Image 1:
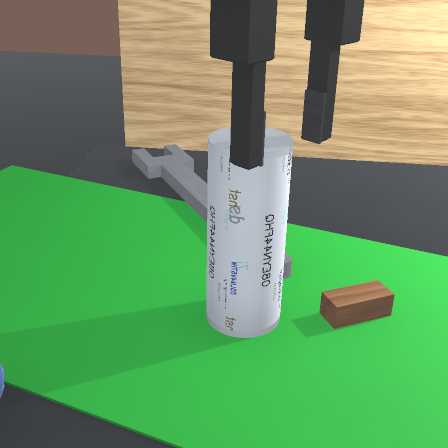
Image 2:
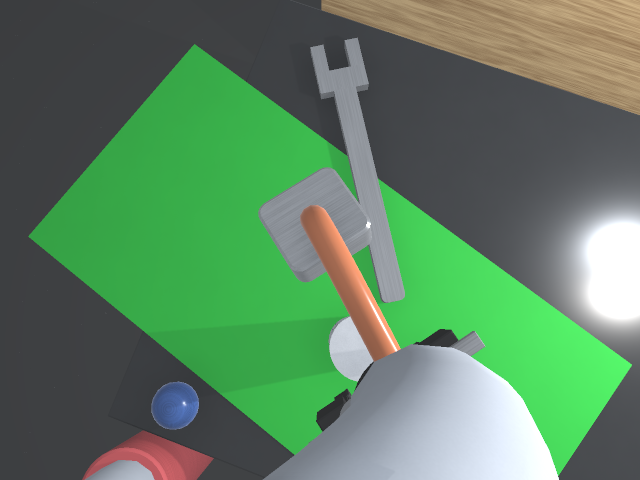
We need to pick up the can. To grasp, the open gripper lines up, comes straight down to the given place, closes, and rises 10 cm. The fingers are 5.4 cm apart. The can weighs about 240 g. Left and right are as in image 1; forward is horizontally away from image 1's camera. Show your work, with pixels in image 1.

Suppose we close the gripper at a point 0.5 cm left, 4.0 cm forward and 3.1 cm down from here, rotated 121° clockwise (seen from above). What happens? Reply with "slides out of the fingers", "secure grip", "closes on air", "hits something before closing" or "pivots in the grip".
Open fingertips: (254, 161) and (281, 190)
Their height above the table: 10.1 cm
Way in: a finger hits the can at (275, 143).
Answer: hits something before closing
